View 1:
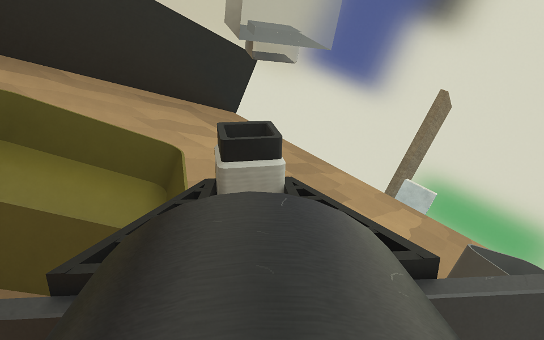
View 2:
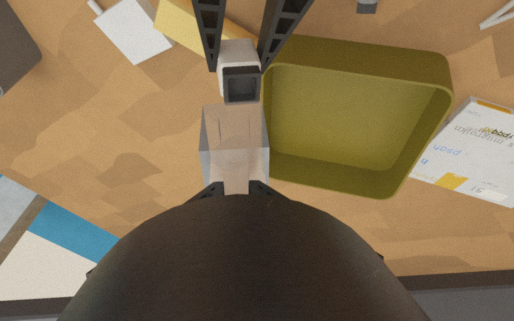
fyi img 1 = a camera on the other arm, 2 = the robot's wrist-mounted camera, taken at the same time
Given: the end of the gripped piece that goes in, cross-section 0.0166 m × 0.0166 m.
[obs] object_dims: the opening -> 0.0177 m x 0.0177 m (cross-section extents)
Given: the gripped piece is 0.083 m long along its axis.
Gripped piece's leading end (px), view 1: (269, 56)
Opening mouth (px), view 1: (248, 129)
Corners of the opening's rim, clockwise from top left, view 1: (223, 123), (265, 122), (274, 135), (227, 137)
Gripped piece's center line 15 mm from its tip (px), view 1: (275, 12)
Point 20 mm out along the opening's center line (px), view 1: (247, 77)
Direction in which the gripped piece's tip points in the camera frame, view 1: [-0.15, 0.86, 0.48]
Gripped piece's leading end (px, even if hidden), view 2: (234, 122)
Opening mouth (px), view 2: (242, 89)
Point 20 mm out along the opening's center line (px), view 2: (247, 111)
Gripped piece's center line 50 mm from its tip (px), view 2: (236, 188)
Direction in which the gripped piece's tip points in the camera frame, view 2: [-0.07, -0.68, 0.73]
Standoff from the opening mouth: 27 mm
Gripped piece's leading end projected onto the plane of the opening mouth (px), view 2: (228, 93)
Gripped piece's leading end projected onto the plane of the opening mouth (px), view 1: (268, 127)

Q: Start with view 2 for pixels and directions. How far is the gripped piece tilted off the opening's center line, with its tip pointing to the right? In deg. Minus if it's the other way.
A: 4.7

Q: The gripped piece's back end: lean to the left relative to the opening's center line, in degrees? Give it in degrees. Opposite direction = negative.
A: 4.7

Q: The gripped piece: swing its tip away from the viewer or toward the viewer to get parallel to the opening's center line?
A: Toward

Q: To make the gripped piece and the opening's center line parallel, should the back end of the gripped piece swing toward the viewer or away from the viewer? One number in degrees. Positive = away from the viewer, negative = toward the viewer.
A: 7.5

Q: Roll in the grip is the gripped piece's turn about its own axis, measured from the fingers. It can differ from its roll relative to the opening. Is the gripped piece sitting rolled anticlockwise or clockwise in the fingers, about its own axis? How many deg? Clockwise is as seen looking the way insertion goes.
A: Anticlockwise, 1.7 deg

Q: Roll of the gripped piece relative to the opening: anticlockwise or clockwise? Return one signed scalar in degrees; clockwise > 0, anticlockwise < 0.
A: -2.3

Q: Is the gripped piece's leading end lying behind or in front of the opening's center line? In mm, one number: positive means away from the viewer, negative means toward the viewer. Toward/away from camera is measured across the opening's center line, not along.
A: 1

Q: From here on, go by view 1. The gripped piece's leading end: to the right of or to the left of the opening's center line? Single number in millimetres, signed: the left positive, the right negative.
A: -8

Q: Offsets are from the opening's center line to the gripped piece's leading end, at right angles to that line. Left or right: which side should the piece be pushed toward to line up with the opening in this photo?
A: left

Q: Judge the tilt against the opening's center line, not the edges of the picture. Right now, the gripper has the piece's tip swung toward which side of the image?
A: Left

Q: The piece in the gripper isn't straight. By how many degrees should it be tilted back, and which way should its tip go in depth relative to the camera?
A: 5.6°, tip toward the camera
